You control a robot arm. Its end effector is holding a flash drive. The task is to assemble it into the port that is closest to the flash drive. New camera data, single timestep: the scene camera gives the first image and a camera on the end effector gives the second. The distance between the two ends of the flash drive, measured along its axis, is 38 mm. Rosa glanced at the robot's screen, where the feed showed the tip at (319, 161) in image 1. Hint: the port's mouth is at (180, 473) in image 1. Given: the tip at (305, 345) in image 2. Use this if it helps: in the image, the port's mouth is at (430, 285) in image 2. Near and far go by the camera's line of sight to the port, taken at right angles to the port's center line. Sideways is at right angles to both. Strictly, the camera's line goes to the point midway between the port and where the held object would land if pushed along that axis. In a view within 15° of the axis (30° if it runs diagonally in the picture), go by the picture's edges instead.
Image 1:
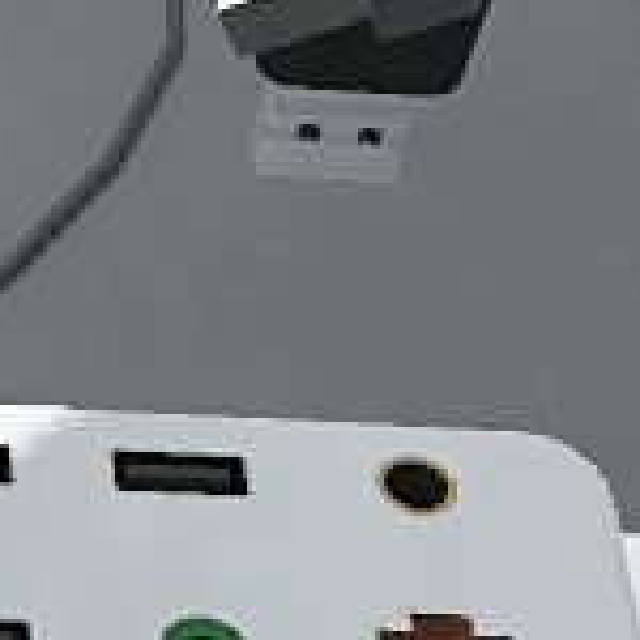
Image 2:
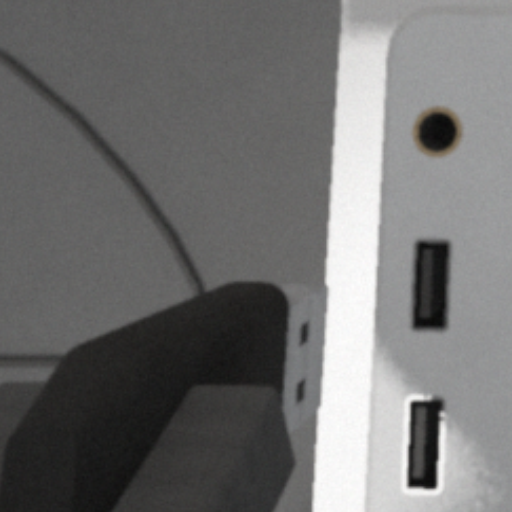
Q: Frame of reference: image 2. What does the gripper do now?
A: Move the flash drive 3.8 mm toward the bottom of the picture. Then slide it straight in.
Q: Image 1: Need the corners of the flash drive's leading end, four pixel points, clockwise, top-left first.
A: (248, 138), (384, 147), (391, 184), (254, 175)
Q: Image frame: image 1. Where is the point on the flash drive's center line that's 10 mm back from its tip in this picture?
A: (348, 80)
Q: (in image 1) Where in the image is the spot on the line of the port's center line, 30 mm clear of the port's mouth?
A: (248, 253)
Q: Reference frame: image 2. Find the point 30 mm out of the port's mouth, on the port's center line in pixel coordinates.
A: (350, 348)
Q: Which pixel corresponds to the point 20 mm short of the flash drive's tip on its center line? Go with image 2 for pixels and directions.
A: (196, 415)
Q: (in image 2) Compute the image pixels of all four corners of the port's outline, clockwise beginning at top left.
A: (416, 241), (449, 241), (445, 329), (412, 328)
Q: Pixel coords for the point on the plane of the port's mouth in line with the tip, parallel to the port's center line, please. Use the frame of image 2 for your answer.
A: (430, 258)
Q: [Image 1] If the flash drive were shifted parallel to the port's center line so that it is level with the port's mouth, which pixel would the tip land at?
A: (220, 473)
